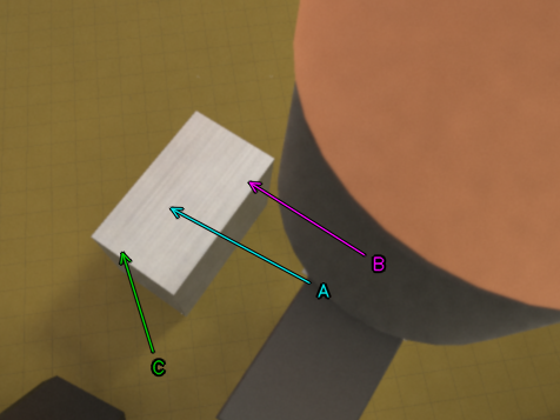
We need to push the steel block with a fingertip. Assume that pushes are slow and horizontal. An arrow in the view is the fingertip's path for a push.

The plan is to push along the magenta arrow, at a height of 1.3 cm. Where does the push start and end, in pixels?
From [364, 254] to [250, 182]

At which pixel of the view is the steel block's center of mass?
[191, 218]

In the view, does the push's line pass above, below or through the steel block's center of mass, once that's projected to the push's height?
Above it

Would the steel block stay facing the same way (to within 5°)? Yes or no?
No
